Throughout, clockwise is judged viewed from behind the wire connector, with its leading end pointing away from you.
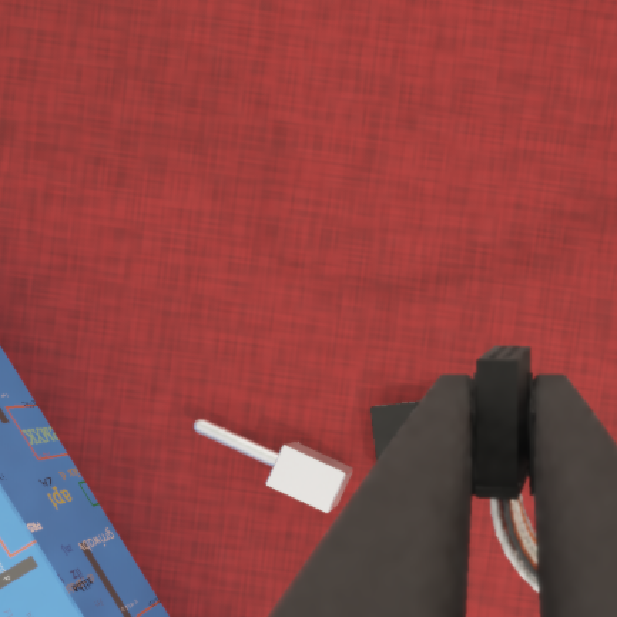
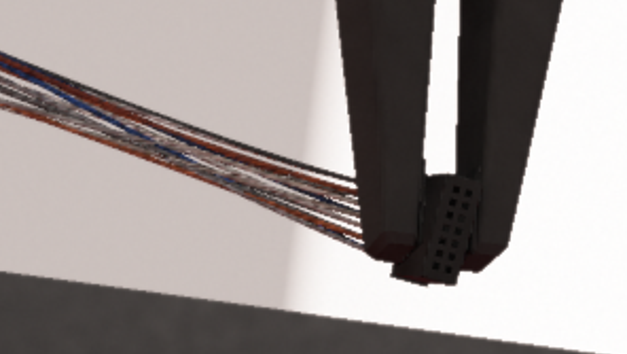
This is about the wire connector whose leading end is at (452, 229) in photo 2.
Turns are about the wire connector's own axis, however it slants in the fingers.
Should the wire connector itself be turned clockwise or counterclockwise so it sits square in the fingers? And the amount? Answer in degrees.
Clockwise, 8°

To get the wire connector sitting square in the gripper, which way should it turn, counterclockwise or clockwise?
Clockwise
